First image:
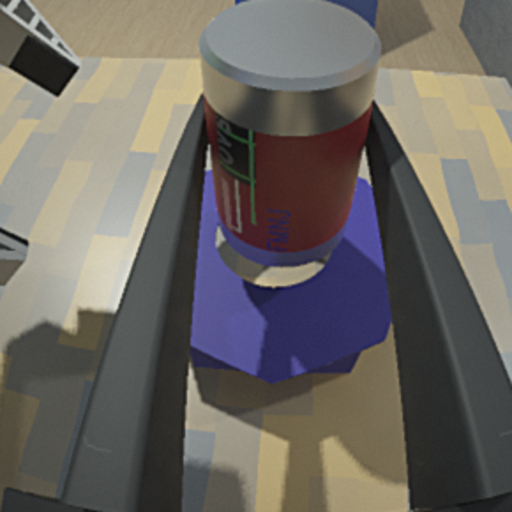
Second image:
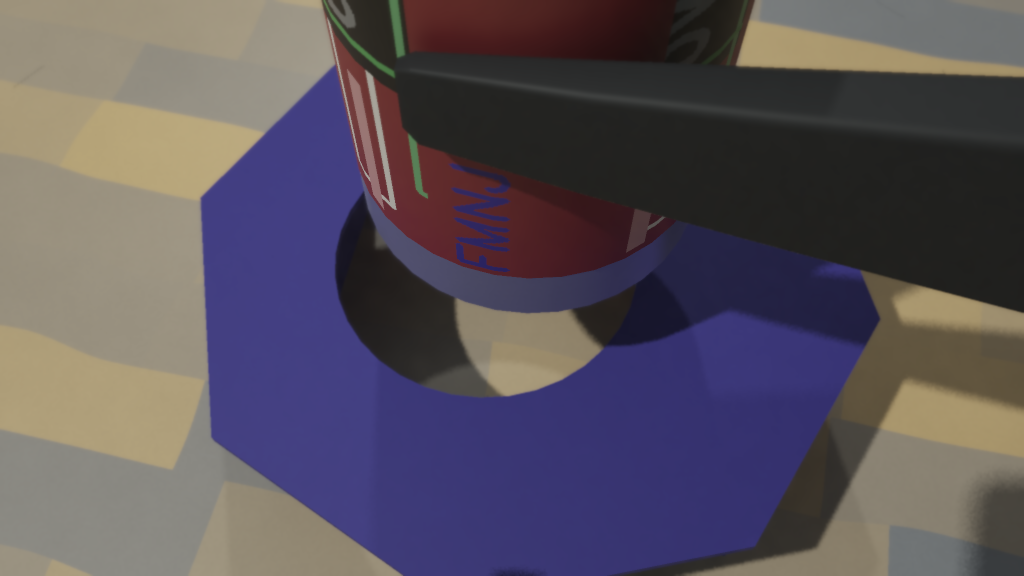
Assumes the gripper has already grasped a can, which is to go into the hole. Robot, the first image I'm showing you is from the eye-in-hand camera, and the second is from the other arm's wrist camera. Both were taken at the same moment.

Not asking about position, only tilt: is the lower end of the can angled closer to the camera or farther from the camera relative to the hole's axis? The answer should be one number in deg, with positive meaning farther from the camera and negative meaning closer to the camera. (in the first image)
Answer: 0
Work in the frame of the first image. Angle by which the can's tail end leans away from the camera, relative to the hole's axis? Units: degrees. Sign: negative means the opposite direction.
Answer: 0
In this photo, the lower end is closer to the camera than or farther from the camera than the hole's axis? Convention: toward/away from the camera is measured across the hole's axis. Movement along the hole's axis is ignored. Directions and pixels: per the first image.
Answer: Closer
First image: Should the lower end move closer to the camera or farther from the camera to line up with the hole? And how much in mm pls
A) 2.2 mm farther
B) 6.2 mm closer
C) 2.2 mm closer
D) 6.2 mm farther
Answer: D
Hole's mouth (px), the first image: [274, 234]
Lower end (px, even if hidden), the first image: [282, 215]
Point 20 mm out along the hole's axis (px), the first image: [275, 203]
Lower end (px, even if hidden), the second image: [530, 173]
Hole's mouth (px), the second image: [486, 257]
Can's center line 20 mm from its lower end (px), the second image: [533, 80]
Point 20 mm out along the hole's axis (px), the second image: [484, 185]
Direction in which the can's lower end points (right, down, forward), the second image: [-0.01, 0.49, 0.87]
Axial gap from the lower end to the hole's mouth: 20.9 mm
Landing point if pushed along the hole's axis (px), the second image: [527, 249]
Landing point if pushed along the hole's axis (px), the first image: [281, 247]
